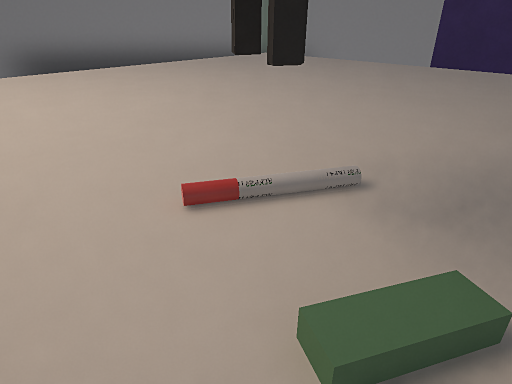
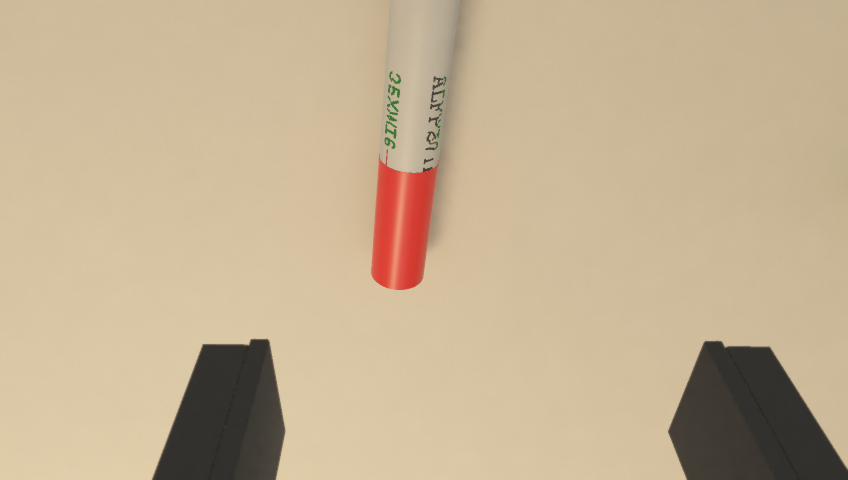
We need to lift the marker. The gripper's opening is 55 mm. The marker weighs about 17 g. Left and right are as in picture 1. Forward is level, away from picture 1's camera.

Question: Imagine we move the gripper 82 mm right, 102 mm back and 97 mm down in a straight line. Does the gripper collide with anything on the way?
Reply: Yes.
